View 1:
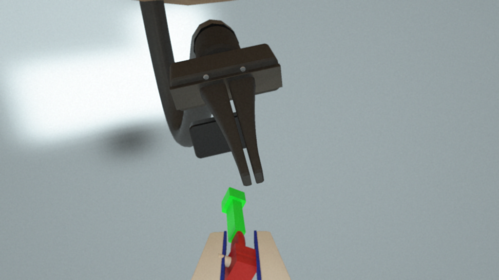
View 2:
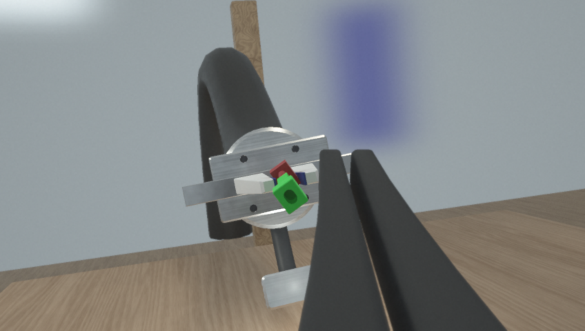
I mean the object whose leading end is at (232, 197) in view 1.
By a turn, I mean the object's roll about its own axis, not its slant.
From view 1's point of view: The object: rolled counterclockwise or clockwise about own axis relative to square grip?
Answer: clockwise
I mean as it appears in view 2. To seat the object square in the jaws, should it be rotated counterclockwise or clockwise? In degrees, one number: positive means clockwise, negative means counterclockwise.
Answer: 26
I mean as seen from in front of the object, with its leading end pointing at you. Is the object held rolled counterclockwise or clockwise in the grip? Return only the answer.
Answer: counterclockwise
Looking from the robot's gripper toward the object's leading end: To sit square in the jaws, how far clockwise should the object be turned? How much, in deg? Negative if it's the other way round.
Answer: -26
